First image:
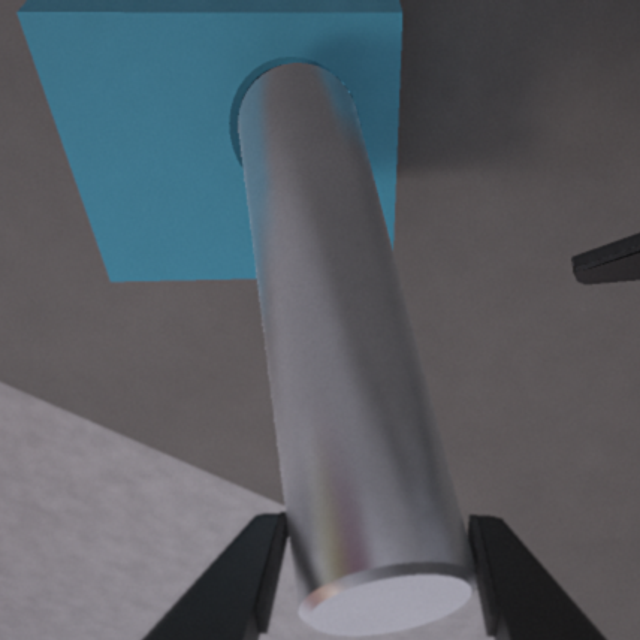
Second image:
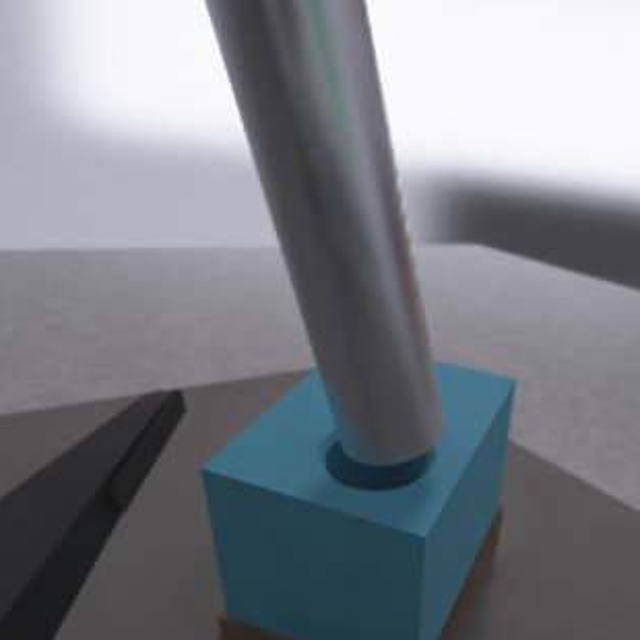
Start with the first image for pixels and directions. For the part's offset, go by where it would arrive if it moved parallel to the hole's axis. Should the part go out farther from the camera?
Yes
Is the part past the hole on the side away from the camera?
No
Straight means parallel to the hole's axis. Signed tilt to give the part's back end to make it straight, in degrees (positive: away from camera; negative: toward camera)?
-10°
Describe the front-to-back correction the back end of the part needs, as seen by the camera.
Leaning toward the camera
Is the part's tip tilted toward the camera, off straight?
Yes.
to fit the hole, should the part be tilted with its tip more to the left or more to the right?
right
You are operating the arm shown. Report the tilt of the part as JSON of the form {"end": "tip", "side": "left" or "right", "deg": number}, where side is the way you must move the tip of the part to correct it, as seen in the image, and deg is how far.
{"end": "tip", "side": "right", "deg": 7}
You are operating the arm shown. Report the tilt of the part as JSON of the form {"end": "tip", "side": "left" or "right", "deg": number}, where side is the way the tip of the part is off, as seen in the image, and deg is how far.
{"end": "tip", "side": "left", "deg": 7}
